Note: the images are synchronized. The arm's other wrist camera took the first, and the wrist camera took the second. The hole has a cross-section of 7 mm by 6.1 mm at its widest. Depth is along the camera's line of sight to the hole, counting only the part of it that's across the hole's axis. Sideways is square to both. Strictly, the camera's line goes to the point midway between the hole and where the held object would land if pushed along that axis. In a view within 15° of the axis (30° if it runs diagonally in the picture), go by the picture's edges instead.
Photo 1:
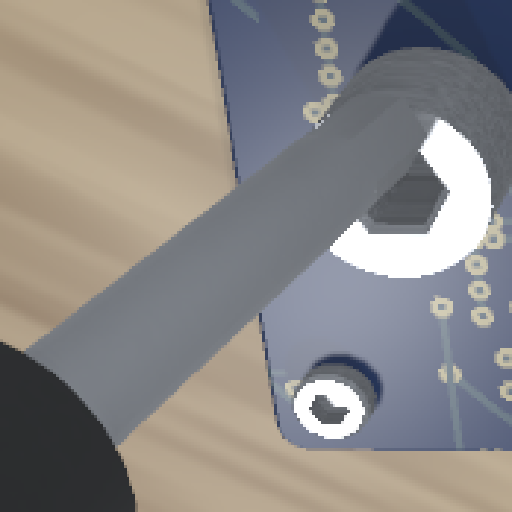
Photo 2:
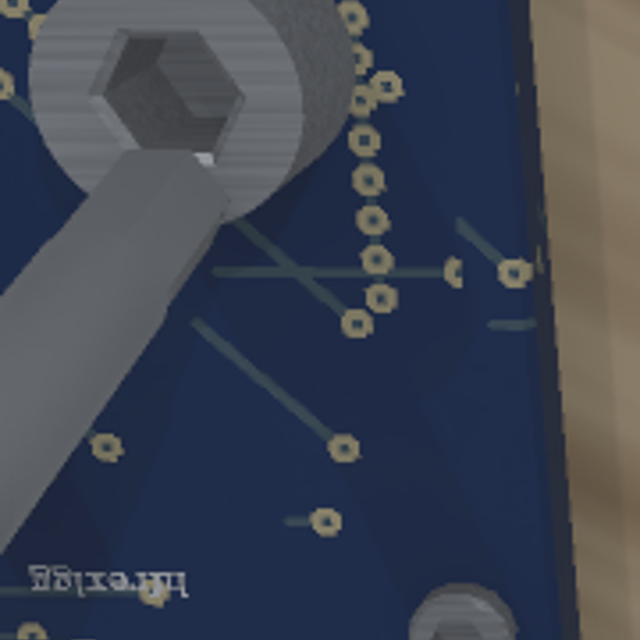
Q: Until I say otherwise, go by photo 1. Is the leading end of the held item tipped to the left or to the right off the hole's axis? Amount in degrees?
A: Right, 6.4°
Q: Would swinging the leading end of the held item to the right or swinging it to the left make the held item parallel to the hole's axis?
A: Left
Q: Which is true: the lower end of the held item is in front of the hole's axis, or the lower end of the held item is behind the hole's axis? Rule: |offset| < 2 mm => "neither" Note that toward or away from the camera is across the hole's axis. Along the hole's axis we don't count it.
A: In front
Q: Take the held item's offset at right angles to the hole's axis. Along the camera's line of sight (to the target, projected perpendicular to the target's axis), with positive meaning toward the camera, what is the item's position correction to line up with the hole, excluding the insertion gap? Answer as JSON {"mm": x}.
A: {"mm": -4.1}
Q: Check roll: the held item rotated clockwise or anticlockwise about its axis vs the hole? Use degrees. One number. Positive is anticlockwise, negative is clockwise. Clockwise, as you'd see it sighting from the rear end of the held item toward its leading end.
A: -0.9
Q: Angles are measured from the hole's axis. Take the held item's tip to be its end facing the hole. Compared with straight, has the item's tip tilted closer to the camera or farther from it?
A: Farther from the camera.
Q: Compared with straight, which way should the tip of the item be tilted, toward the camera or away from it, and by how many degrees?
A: Toward the camera, 8.4°
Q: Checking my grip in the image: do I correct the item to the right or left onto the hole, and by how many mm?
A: Right, 2.8 mm
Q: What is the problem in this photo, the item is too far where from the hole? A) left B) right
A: A
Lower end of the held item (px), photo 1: (383, 132)
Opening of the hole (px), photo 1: (392, 191)
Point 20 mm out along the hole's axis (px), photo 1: (280, 357)
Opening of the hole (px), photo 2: (166, 98)
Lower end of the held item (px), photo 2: (171, 195)
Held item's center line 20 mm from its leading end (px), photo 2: (18, 396)
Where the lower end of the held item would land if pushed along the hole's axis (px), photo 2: (175, 191)
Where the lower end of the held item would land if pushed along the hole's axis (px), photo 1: (386, 128)
